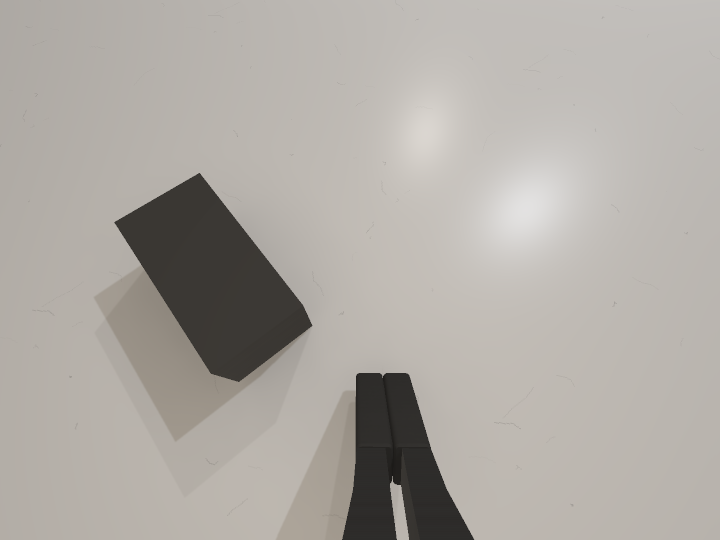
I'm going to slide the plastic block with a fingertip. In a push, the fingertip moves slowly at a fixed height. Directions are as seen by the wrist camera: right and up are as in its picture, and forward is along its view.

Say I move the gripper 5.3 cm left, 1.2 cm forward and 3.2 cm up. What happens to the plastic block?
It slides along with almost no turn.

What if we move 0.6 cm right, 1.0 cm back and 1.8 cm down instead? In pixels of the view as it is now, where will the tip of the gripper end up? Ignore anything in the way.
(403, 452)

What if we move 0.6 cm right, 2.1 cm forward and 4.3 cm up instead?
(393, 266)

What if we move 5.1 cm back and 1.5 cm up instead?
(397, 396)

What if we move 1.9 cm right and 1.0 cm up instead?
(436, 358)

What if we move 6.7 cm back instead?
(407, 518)

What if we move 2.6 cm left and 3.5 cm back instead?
(291, 433)
